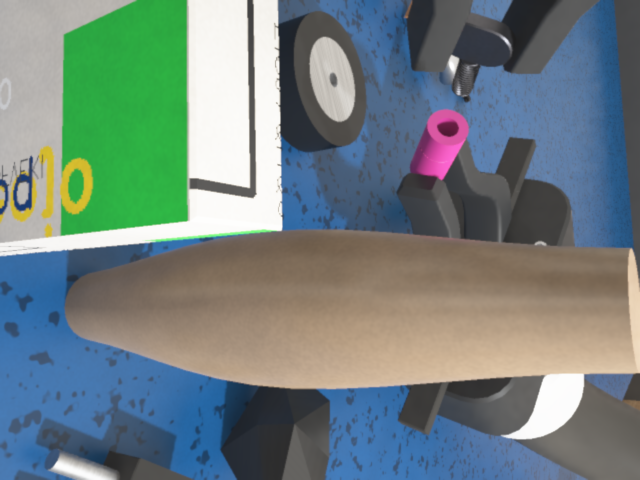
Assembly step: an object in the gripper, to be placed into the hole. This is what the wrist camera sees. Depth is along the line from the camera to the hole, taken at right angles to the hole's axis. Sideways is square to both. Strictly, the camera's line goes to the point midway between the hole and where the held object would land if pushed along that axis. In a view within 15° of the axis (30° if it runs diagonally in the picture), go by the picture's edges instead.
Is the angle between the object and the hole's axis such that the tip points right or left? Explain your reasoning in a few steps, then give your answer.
Tip at (461, 88)
20 mm back along its center line: (480, 29)
If it were straight, that would be at (490, 28)
The difference has a component of 8.4 px left
At about 5.0 px/mm, that's 8.4 / 5.0 = 1.7 mm
Its rear end leans asin(1.7 / 20) = 5° that way, so its tip points right
=> right
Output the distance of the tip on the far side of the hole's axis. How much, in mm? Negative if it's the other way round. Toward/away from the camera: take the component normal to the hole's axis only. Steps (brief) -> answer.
Tip at (461, 88), hole at (447, 127)
Gap along the axis ≈ 18.3 mm
Pushed straight in, it lands at (442, 129)
Its miss has a component of 4.6 px closer to the camera
Scale that way ≈ 3.19 px/mm
Offset = 4.6 / 3.19 = 1.4 mm
=> -1.4
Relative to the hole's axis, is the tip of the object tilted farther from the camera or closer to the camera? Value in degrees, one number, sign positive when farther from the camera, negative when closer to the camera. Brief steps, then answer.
Tip at (461, 88)
20 mm back along its center line: (480, 29)
If it were straight, that would be at (490, 28)
The difference has a component of 4.1 px closer to the camera
At about 3.88 px/mm, that's 4.1 / 3.88 = 1.1 mm
Its rear end leans asin(1.1 / 20) = 3° that way, so its tip points farther from the camera
=> +3
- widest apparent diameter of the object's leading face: 21 px
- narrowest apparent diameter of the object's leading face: 17 px
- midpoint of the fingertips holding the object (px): (470, 52)
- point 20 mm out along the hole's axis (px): (470, 81)
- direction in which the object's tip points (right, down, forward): [0.05, 0.35, 0.93]
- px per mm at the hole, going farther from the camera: 3.2
